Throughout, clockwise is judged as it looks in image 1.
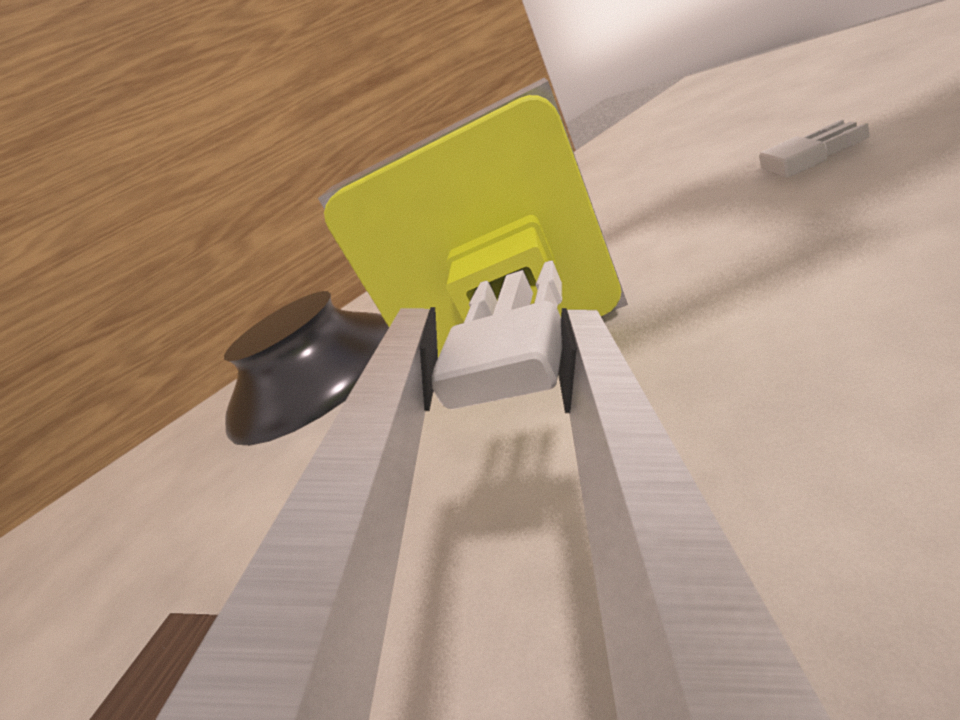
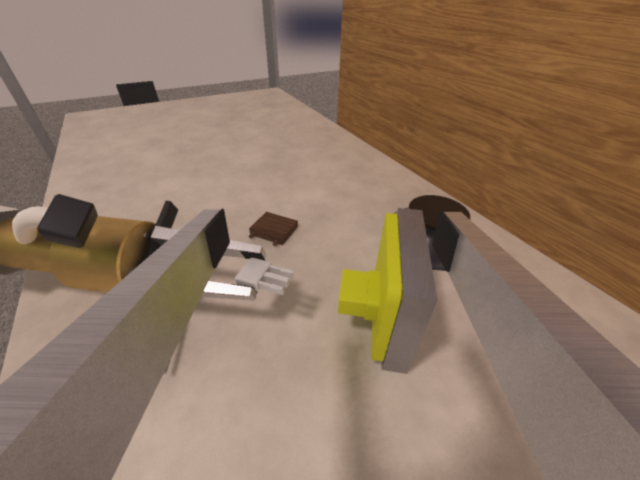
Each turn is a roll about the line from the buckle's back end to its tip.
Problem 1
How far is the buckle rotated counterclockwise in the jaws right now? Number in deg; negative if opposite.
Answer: 24.7
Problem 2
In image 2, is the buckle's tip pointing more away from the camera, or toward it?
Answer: Toward
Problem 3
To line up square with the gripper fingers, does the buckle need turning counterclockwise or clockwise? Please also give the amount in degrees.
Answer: 24.7° clockwise
